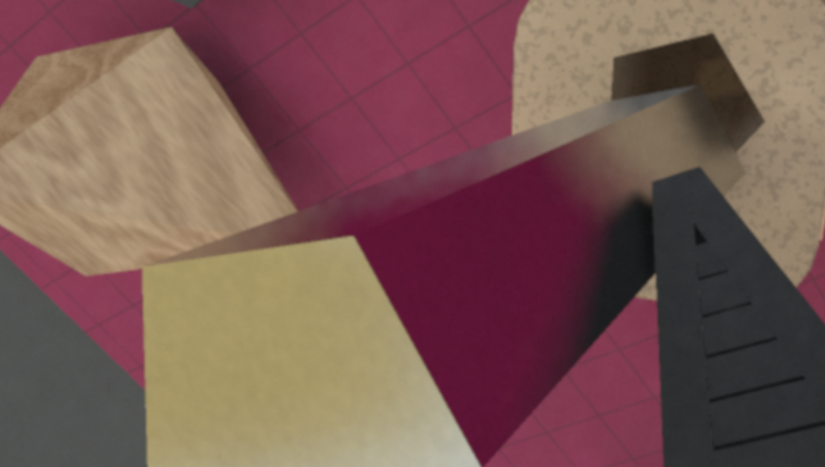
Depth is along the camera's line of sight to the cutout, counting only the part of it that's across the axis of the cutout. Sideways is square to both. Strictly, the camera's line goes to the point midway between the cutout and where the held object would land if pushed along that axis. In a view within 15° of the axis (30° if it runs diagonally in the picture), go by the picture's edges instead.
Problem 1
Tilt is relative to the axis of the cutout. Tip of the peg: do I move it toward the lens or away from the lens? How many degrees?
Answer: Toward the lens, 5°
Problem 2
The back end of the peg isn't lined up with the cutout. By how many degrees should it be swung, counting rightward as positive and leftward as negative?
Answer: +8°
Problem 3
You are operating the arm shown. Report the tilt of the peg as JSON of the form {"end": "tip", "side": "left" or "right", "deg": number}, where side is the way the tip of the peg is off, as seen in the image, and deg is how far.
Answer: {"end": "tip", "side": "right", "deg": 8}
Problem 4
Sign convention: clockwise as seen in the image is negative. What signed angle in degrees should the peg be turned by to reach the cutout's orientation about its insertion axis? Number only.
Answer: 2
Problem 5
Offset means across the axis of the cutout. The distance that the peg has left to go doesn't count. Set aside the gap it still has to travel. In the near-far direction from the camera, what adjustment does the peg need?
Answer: Move it nearer the camera.
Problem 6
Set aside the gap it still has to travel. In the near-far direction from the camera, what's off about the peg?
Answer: It's too far from the camera.
